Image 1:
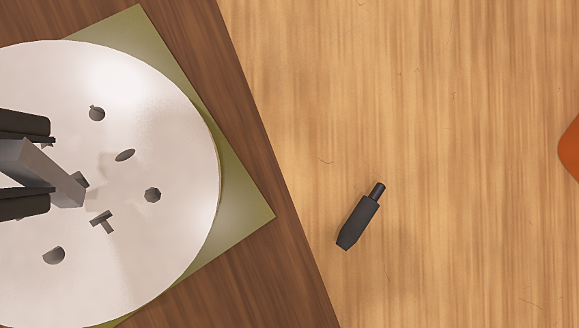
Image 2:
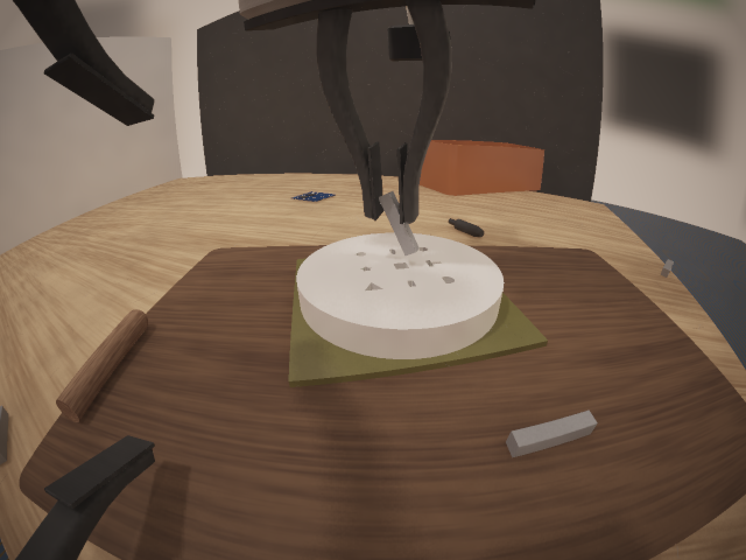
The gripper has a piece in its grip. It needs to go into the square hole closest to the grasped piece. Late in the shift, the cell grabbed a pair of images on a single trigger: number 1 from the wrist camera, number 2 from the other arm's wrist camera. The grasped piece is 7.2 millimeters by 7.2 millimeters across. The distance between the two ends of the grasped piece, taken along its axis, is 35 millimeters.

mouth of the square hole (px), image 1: [75, 183]
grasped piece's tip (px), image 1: [73, 198]
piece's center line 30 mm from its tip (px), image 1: [18, 158]
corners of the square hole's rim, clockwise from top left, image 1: [60, 180], [79, 170], [90, 185], [72, 196]
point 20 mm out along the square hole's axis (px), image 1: [37, 186]
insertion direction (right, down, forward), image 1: [-0.19, 0.01, 0.98]
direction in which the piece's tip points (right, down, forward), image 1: [-0.21, 0.48, 0.85]
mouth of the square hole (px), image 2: [401, 265]
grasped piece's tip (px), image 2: [412, 252]
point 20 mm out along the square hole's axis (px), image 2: [401, 232]
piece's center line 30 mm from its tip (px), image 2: [389, 202]
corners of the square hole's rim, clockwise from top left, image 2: [393, 263], [405, 262], [409, 268], [396, 269]
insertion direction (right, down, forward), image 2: [0.02, 0.88, 0.47]
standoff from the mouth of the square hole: 7.8 mm
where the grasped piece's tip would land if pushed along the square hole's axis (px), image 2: [411, 264]
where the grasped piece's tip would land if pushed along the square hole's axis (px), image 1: [85, 196]
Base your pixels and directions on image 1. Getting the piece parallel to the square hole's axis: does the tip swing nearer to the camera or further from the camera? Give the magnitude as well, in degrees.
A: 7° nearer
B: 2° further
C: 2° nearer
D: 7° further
A
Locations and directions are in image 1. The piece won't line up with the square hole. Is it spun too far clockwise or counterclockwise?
It's spun 30° too far clockwise.
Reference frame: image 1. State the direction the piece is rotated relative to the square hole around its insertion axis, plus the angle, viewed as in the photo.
clockwise, 30°
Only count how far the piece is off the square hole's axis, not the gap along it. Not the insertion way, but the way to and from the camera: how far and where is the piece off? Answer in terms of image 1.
2.6 mm too close to the camera
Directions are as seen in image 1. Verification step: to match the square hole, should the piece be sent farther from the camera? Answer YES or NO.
YES
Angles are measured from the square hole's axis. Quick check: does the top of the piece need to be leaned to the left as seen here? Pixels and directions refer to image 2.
No.
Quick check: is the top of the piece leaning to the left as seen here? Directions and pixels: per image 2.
Yes.
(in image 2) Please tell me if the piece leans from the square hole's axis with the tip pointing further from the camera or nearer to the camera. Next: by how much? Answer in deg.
nearer, 11°
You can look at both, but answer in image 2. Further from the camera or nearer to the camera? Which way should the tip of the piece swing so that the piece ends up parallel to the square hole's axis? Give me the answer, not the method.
further
